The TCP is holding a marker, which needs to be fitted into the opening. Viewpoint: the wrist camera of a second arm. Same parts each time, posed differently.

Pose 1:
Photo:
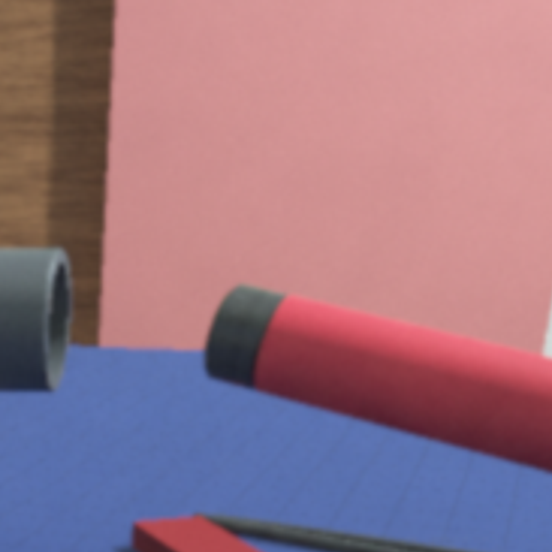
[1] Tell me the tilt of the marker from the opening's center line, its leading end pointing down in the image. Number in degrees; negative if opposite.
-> -13
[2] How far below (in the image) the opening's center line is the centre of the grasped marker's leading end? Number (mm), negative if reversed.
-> 1.5

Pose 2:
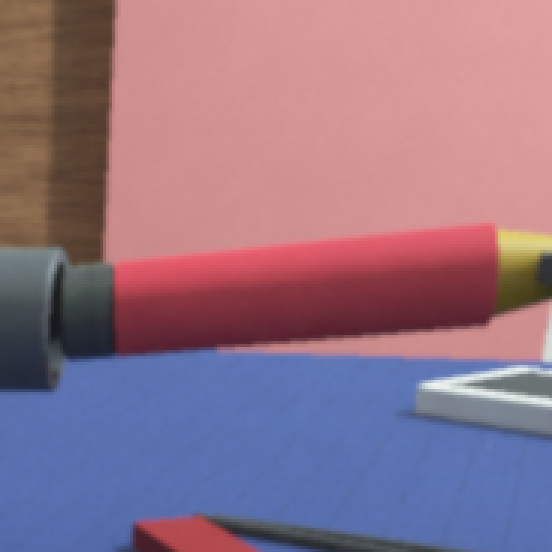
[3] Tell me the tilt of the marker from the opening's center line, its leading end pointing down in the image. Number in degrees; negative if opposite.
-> 5
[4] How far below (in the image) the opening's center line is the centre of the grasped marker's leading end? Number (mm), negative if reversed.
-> -1.1

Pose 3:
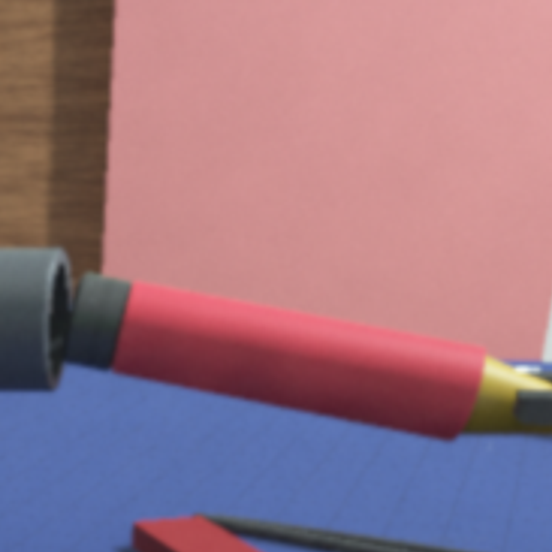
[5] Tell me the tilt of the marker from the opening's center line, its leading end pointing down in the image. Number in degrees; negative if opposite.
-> -11
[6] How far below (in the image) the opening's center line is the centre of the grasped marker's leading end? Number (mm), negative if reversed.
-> -0.7

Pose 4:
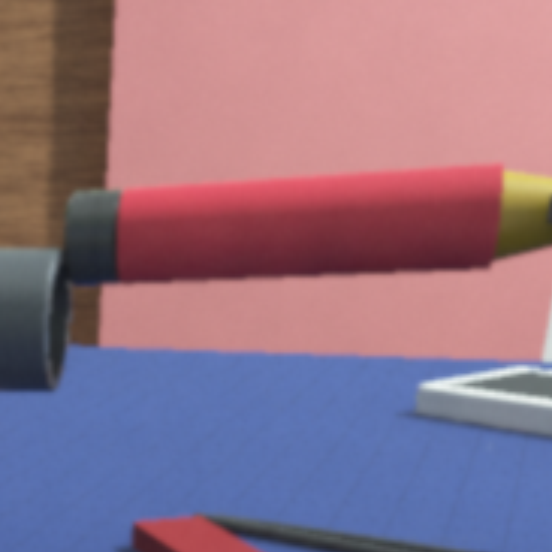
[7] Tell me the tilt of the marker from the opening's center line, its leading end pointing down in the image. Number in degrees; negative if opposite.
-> 2
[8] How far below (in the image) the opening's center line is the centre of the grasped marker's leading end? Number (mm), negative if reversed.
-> -14.9

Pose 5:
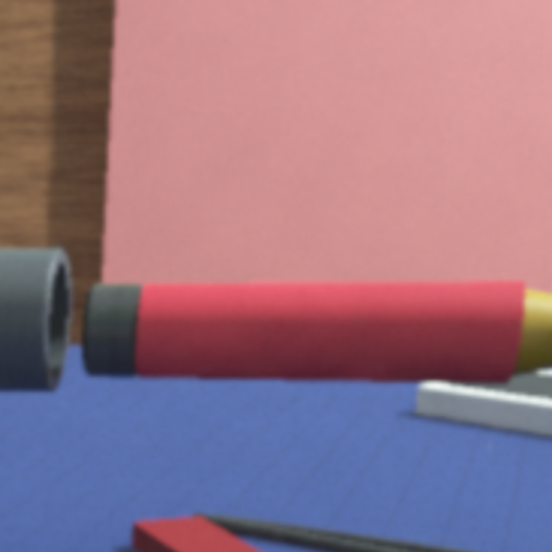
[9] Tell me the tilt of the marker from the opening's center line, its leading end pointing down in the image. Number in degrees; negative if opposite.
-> 0
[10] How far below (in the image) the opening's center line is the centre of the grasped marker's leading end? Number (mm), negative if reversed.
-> 1.7

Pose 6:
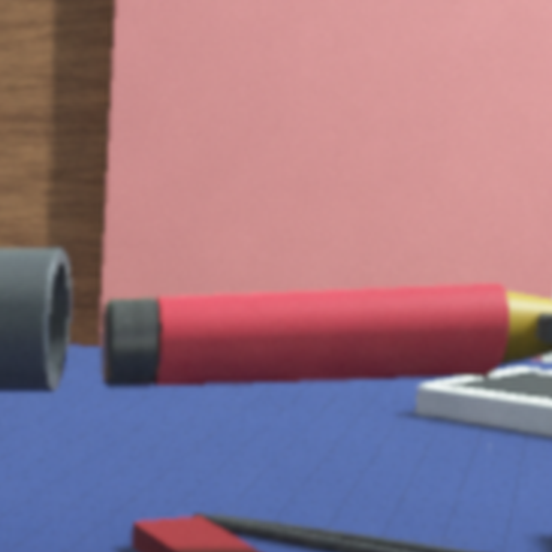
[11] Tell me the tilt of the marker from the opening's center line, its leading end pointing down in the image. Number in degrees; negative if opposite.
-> 2
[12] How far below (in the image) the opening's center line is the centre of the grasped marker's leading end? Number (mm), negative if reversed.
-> 4.2

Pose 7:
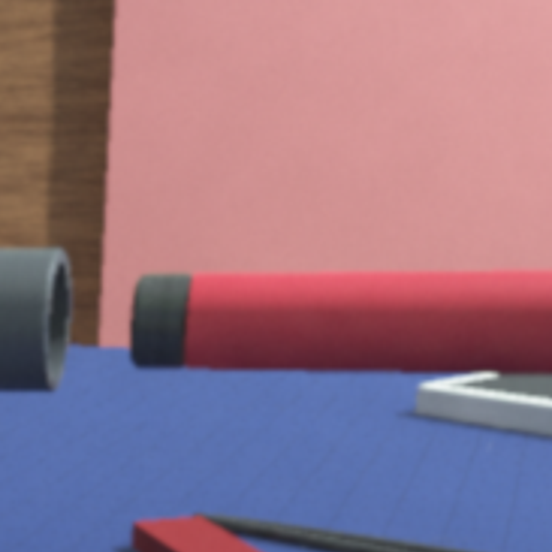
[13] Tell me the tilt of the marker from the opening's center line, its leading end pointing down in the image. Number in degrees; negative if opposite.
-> 0
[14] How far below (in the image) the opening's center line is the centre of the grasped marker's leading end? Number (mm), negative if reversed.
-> 0.0

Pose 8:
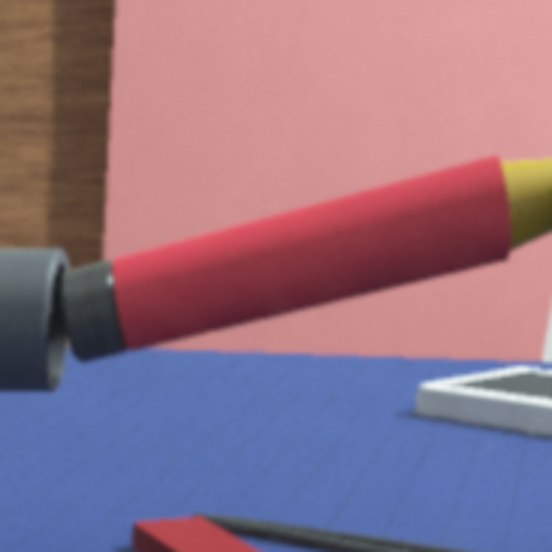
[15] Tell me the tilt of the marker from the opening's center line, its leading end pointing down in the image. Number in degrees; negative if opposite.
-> 14
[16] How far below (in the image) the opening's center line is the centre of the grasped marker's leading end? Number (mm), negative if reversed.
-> -0.4
